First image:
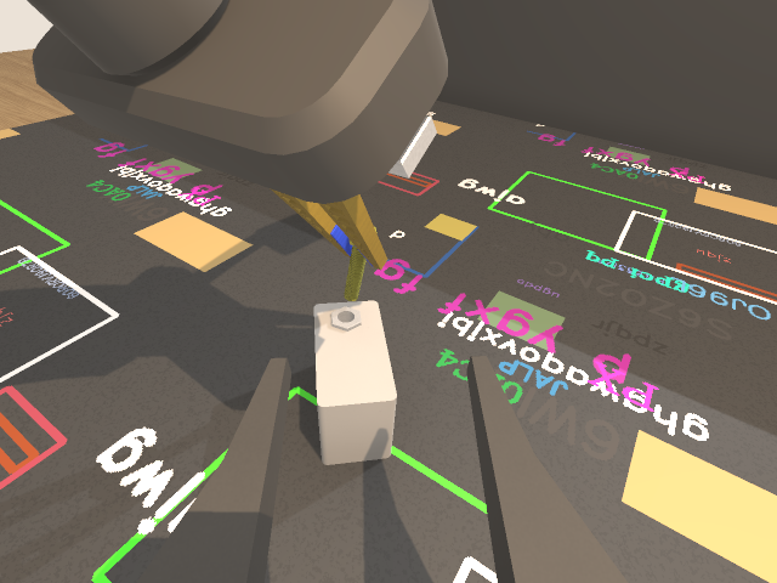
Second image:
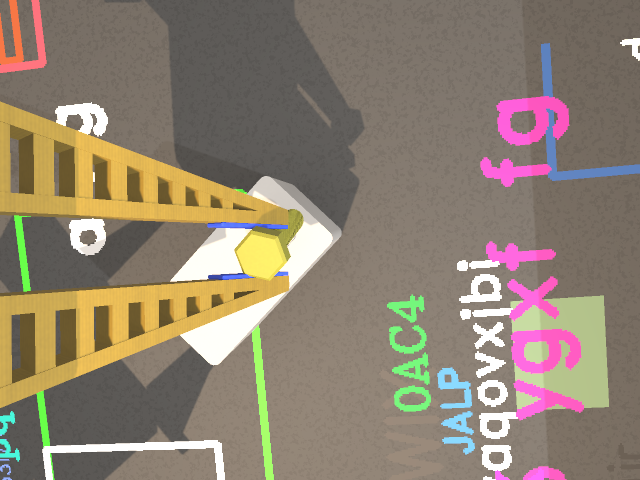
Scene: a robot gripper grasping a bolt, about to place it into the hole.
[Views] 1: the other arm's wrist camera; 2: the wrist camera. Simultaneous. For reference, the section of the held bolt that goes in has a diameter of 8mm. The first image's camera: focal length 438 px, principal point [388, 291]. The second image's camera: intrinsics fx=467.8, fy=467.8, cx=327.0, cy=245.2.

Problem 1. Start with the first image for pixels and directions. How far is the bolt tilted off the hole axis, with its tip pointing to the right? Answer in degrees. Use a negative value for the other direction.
-8

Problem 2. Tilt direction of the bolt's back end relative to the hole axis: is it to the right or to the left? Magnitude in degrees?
8° right

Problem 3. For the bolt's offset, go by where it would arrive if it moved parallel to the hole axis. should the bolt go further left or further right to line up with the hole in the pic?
further left

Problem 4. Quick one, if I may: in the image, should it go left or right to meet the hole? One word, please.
left

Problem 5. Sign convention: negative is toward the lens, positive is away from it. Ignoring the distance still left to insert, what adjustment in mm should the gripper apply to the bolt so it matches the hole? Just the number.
-10.1

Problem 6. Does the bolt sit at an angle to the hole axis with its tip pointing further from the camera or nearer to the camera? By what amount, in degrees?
8° further
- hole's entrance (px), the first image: [346, 316]
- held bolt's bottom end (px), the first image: [350, 296]
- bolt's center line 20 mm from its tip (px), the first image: [356, 270]
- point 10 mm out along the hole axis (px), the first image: [345, 302]
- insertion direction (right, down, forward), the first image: [-0.05, 0.78, 0.63]
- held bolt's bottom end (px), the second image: [293, 219]
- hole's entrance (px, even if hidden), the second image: [271, 232]
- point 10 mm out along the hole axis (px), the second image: [264, 233]
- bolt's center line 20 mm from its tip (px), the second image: [281, 232]
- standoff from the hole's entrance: 5.6 mm
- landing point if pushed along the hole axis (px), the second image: [295, 219]
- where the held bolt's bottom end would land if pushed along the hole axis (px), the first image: [351, 304]
